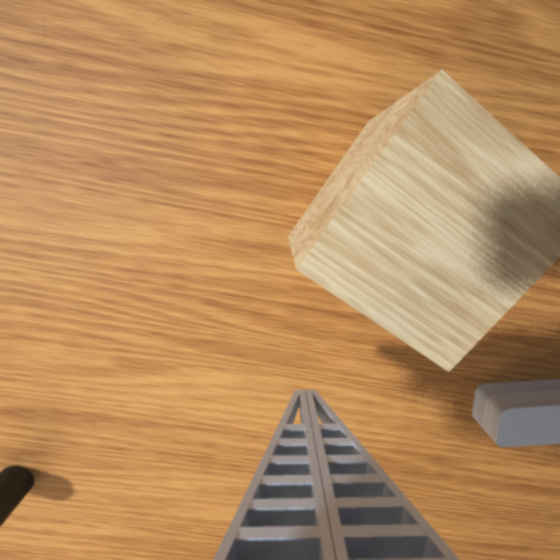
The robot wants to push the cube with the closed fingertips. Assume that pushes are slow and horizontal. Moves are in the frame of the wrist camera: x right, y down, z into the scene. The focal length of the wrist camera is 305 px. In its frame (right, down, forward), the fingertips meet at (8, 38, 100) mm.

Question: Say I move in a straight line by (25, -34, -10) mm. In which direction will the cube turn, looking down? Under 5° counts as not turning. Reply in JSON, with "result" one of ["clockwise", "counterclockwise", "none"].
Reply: {"result": "none"}
